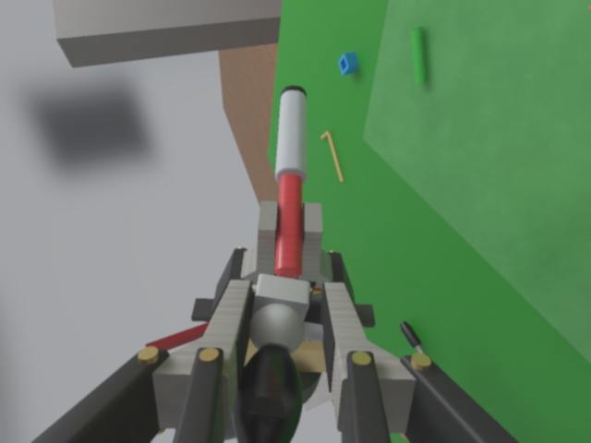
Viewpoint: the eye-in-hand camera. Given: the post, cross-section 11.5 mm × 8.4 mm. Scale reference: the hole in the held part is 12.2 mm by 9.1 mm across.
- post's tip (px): [288, 275]
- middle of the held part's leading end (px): [282, 289]
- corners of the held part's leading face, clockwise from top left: [259, 272], [311, 281], [302, 305], [255, 297]
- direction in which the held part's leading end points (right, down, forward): [0.08, -0.68, 0.73]
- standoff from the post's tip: 6.2 mm
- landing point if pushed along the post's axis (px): [282, 275]
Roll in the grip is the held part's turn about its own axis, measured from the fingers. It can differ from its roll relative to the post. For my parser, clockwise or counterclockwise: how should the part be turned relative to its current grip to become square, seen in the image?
counterclockwise
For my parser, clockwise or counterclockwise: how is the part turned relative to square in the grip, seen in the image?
clockwise
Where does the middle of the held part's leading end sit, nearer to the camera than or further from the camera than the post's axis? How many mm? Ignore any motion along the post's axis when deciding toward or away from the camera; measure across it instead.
0.2 mm further
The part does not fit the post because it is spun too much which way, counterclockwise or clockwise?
clockwise
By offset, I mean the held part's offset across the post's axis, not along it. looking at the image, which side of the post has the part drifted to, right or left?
left
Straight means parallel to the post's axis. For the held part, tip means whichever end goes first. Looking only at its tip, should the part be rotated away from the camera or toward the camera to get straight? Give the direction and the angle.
Toward the camera, 9°
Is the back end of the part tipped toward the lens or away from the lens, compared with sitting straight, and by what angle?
Toward the lens, 9°
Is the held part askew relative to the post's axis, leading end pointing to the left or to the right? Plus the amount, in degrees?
4° right
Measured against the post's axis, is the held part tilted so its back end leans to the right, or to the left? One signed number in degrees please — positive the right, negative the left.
-4
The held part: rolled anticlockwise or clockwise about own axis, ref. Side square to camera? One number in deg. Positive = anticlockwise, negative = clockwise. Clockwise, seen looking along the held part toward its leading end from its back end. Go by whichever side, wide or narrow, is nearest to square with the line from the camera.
-4
